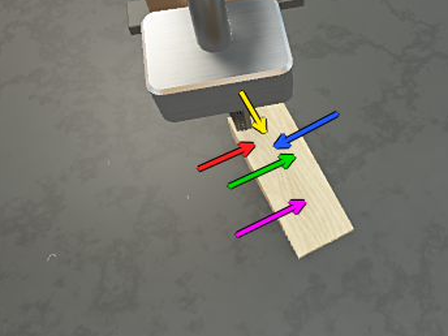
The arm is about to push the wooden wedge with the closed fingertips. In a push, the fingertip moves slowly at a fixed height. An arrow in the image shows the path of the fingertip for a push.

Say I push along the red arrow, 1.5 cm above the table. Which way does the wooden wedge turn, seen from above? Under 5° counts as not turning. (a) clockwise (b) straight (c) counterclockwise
a
